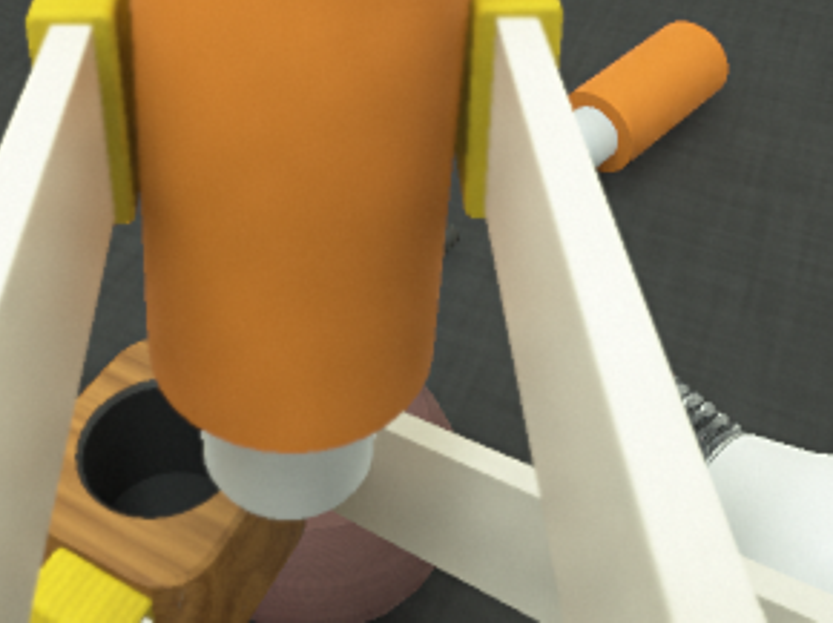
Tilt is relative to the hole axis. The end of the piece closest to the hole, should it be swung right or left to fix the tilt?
It should be swung right.
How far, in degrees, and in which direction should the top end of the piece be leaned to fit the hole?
3° to the left
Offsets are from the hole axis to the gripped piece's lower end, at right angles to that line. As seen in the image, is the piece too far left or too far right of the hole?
Too far right
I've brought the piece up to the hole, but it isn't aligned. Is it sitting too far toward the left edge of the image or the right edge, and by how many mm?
The right edge, 17 mm
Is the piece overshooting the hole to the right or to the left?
right
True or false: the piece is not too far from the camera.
True
